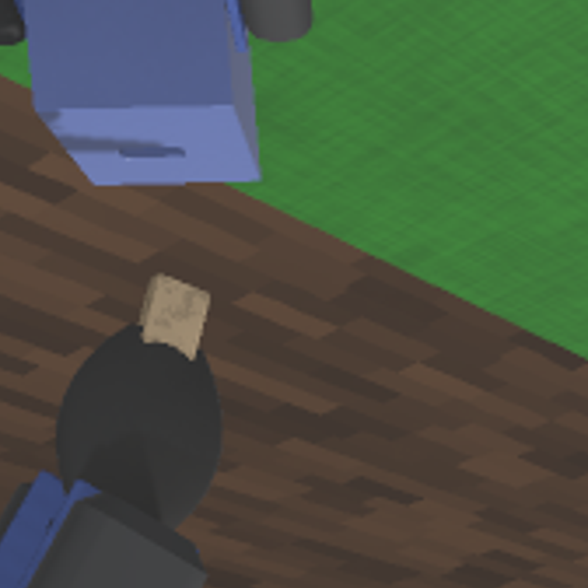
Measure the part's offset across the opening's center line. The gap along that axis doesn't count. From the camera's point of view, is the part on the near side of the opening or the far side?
The near side.

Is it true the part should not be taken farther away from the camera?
No

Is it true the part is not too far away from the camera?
Yes

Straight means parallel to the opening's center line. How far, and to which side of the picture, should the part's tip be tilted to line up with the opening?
20° to the left

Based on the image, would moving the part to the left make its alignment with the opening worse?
No

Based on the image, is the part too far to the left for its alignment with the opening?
No

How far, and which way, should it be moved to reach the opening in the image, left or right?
2 mm left
